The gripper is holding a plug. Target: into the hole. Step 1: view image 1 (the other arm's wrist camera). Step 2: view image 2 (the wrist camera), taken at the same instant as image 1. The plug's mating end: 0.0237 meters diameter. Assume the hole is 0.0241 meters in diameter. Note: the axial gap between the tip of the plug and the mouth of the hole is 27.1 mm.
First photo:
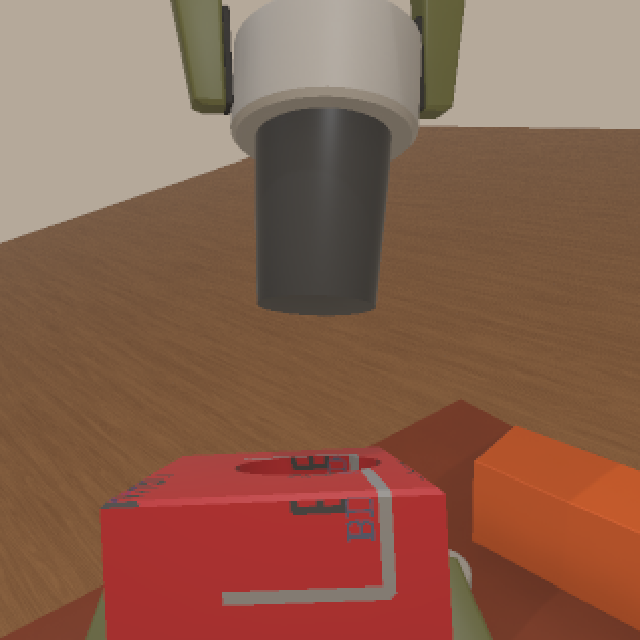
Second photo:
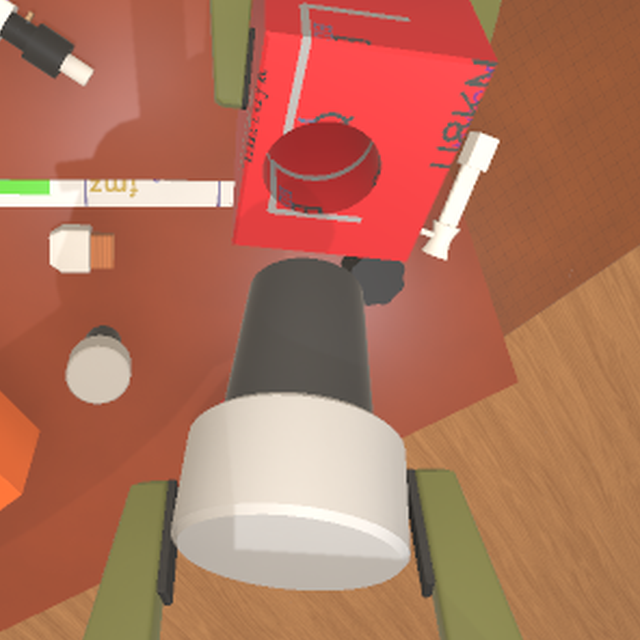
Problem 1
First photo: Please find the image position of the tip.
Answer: [315, 306]

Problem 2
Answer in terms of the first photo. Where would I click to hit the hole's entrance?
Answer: [307, 464]

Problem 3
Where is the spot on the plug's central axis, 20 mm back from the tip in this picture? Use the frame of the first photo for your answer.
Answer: [320, 194]

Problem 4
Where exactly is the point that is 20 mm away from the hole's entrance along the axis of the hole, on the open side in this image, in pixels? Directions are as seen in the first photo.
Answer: [301, 343]

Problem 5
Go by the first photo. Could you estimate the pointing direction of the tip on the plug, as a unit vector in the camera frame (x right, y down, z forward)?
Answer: [-0.04, 1.00, -0.03]

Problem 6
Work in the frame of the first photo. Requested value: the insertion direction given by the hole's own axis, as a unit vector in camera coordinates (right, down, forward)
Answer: [0.05, 1.00, 0.00]

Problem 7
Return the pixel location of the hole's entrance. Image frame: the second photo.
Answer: [321, 171]

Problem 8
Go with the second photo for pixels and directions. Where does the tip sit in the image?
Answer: [305, 295]

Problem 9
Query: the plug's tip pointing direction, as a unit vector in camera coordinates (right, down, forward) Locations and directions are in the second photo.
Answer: [0.10, -0.76, 0.64]

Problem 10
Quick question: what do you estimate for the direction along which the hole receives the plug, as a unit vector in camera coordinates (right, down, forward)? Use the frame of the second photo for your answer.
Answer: [0.00, -0.75, 0.66]

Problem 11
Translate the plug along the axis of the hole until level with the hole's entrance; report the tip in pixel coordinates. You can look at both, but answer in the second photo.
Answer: [299, 198]

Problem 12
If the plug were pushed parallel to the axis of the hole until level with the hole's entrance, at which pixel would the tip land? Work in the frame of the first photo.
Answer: [323, 458]

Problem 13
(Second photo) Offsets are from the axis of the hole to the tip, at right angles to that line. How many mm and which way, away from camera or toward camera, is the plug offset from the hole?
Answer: 6.7 mm away from the camera.

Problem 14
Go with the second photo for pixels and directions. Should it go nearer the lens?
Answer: Yes

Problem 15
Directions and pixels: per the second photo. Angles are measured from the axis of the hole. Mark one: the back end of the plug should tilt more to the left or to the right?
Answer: right

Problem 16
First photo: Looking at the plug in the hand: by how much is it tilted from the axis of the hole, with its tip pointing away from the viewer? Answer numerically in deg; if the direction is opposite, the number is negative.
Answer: -2
